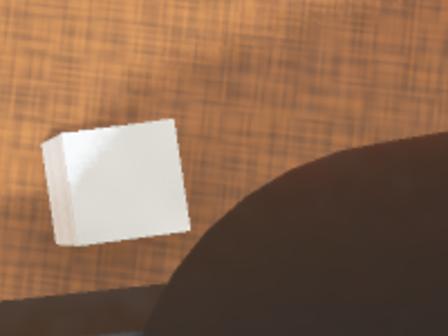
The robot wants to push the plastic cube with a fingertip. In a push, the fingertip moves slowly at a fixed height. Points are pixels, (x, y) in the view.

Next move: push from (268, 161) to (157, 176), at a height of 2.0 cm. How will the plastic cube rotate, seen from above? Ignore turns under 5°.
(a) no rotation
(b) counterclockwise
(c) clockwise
a
